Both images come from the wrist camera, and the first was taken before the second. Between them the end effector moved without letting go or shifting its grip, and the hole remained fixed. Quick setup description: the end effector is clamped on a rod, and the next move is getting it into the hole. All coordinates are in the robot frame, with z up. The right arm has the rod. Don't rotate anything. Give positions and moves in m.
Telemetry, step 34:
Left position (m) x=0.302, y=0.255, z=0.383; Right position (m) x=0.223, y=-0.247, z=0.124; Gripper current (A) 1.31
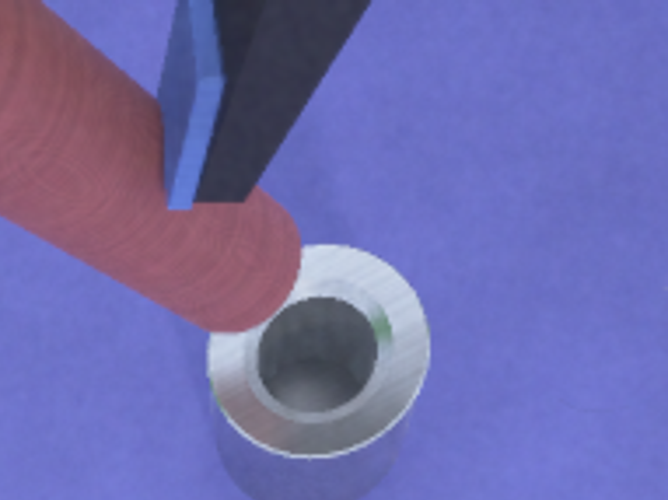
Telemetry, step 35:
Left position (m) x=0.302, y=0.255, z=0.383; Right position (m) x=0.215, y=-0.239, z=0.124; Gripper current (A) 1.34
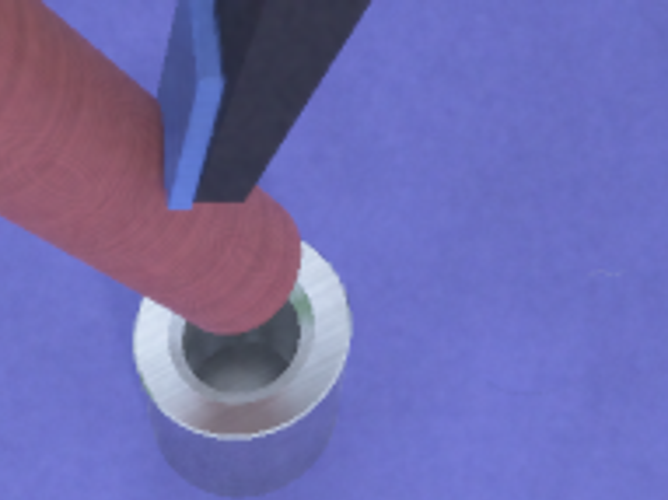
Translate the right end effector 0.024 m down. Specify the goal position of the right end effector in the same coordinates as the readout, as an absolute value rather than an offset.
x=0.215, y=-0.239, z=0.100
